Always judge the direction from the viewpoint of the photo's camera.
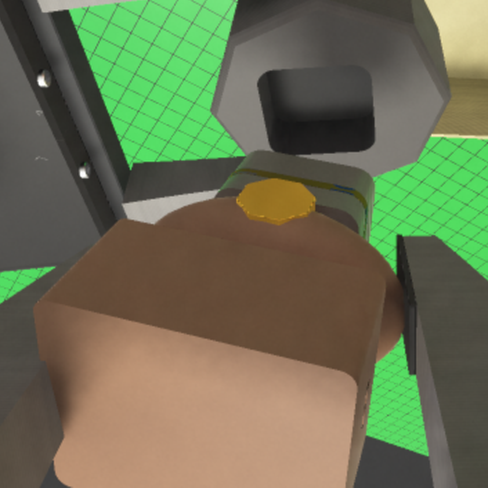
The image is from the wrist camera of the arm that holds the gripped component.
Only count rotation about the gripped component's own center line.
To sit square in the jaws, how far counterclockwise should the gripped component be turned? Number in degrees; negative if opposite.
6.1
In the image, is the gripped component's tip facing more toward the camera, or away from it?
away
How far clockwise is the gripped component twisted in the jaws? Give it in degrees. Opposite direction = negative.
6.1
